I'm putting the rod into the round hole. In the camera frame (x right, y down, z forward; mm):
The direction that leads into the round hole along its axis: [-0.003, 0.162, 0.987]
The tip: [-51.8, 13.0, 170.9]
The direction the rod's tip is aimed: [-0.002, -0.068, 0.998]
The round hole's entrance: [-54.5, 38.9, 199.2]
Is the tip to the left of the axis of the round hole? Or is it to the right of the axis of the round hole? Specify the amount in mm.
2.6 mm right

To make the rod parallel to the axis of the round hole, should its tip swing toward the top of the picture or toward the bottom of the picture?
down

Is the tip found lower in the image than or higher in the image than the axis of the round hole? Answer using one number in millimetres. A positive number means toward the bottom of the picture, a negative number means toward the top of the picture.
-21.0

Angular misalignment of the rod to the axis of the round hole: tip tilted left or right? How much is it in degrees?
0 degrees
